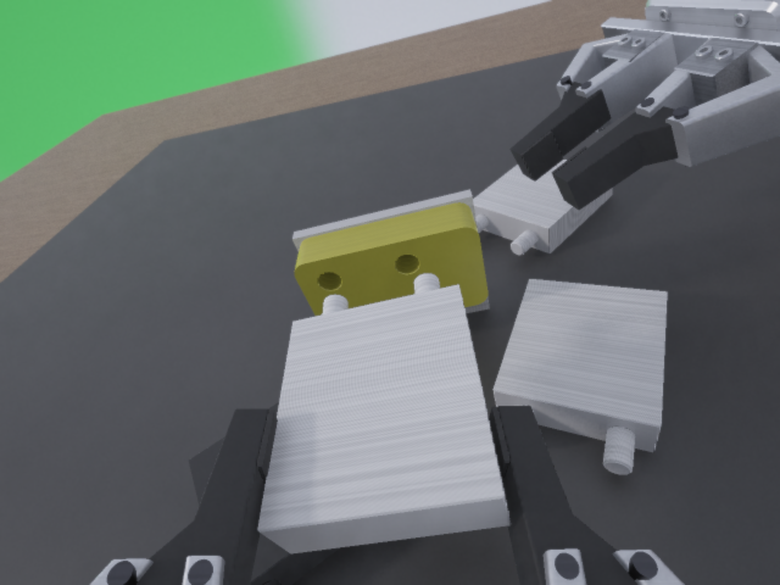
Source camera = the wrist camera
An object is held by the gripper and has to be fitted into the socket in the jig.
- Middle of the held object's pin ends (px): (380, 292)
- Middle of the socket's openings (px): (368, 273)
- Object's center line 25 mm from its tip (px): (381, 347)
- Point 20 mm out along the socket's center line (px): (367, 306)
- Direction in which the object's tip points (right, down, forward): [-0.03, -0.69, 0.72]
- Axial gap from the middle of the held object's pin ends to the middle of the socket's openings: 25 mm
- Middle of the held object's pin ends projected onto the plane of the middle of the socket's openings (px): (380, 250)
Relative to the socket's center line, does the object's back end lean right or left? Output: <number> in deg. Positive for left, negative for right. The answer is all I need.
-1
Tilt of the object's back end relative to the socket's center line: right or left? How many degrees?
1° right
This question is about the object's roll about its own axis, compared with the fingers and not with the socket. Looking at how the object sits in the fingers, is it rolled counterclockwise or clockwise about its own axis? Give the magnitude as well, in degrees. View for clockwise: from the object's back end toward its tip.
16° counterclockwise
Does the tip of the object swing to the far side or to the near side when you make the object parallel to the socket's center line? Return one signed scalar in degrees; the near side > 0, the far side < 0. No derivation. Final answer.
-2
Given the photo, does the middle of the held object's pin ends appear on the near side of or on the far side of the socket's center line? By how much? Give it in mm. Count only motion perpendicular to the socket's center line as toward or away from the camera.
12 mm to the near side
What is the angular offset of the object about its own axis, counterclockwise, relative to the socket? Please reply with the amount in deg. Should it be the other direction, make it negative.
1
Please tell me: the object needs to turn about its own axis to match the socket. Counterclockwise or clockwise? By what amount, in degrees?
1° clockwise
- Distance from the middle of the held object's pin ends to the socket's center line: 12 mm
